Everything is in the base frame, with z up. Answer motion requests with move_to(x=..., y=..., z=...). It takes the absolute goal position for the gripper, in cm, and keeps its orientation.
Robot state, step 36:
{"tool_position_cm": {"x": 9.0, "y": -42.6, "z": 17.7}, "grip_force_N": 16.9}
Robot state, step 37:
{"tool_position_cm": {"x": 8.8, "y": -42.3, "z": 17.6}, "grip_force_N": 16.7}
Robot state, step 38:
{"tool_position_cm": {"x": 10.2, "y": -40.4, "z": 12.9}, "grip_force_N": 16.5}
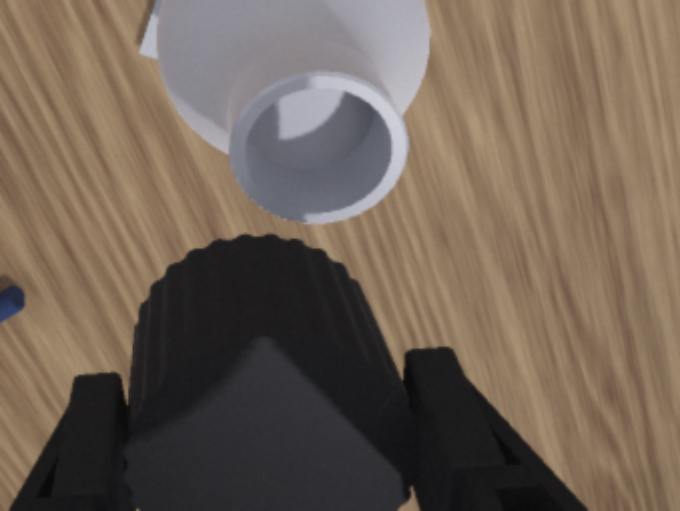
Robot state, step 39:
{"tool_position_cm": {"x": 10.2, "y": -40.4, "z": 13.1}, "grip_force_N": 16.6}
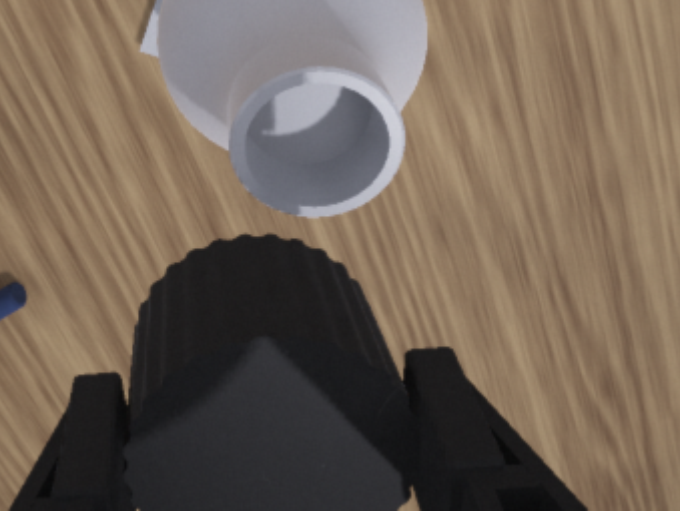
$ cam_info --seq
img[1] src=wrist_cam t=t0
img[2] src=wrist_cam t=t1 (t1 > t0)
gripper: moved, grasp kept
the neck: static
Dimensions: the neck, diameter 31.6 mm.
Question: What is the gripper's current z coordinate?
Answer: 13.1 cm
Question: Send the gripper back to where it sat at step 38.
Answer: move_to(x=10.2, y=-40.4, z=12.9)
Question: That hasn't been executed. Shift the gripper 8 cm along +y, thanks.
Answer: move_to(x=10.2, y=-32.4, z=13.1)
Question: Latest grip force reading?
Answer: 16.6 N
